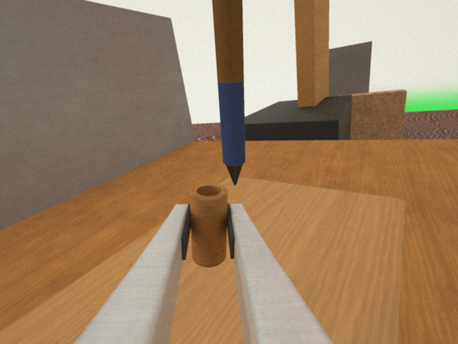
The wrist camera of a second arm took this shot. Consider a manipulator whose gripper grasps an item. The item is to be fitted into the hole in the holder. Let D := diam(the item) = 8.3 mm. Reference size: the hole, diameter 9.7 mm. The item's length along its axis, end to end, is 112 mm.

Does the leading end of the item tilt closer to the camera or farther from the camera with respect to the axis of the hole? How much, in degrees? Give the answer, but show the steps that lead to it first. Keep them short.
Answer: If it were straight, the item would be seen about 66° from end-on
It's seen about 59° from end-on
Its tail end leans 66 - 59 = 7° closer to the camera, so its leading end points farther from the camera
Answer: farther, 7 degrees
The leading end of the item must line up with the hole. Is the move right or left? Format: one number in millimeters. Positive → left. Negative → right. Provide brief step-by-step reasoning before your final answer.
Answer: Leading end at [235, 184], hole at [208, 190]
Gap along the axis ≈ 2.2 mm
Pushed straight in, it lands at [234, 190]
Its miss has a component of 26.0 px right
Scale that way ≈ 2.56 px/mm
Offset = 26.0 / 2.56 = 10.2 mm
Answer: 10.2
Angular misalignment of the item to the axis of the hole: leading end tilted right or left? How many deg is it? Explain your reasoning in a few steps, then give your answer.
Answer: Leading end at [235, 184]
50 mm back along its center line: [228, 37]
If it were straight, that would be at [240, 39]
The difference has a component of 12.8 px left
At about 3.3 px/mm, that's 12.8 / 3.3 = 3.9 mm
Its tail end leans asin(3.9 / 50) = 4° that way, so its leading end points right
Answer: right, 4 degrees
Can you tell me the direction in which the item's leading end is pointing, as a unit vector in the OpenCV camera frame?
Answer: [0.05, 0.88, 0.47]
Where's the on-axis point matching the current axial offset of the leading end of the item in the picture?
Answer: [208, 185]
